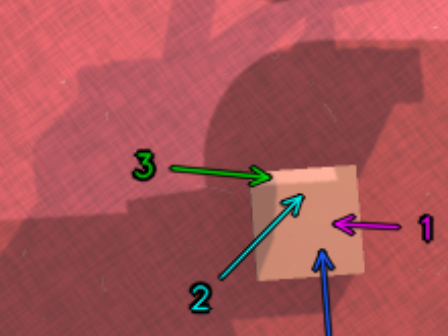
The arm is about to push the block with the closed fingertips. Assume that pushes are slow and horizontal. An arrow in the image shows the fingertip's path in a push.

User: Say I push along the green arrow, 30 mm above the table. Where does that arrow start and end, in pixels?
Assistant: From (172, 168) to (268, 177)

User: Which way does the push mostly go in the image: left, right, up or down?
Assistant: right

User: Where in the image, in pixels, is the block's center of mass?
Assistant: (304, 225)

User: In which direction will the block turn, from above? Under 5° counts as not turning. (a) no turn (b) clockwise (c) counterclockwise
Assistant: b
